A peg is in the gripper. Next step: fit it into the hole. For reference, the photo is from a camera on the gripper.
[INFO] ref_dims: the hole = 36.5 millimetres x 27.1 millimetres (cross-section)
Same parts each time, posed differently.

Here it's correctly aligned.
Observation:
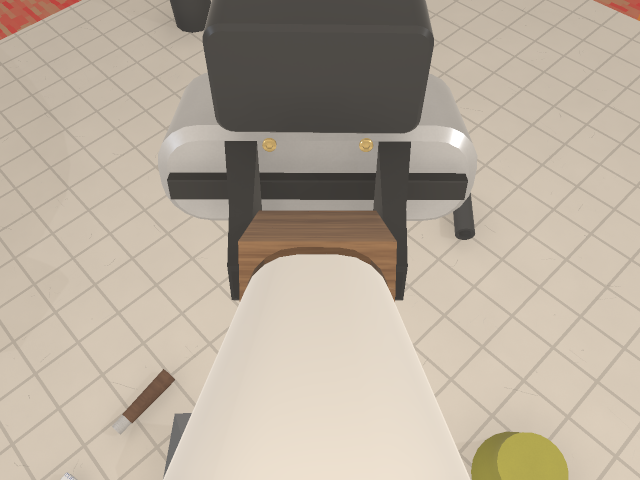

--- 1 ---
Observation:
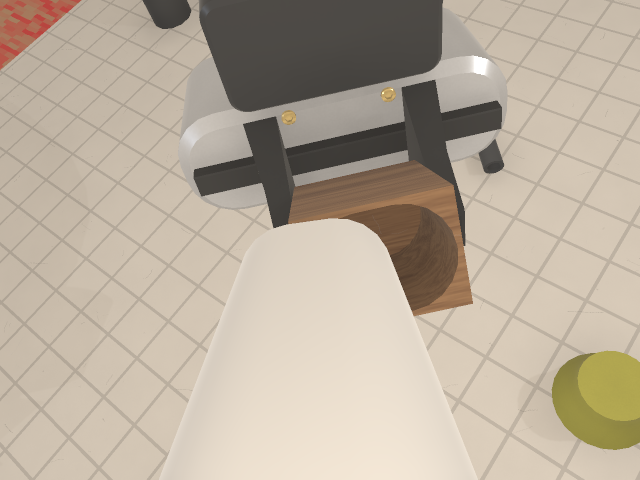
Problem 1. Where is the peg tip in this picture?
[315, 275]
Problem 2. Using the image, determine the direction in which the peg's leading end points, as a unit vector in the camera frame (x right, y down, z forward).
[-0.01, -0.29, 0.96]
